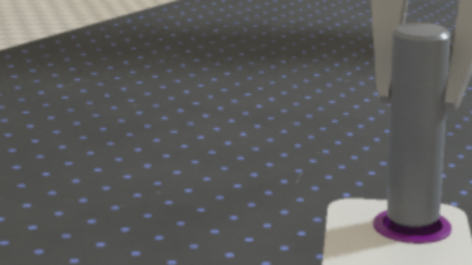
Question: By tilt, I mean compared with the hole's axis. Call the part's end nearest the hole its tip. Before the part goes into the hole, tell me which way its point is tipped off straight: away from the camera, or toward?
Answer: Away
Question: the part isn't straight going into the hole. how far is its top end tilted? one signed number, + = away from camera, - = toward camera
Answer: -3°
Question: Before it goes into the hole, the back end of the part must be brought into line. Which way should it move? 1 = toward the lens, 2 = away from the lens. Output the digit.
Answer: 2
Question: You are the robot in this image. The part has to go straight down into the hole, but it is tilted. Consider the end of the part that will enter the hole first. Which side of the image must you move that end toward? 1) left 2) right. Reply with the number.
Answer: 1
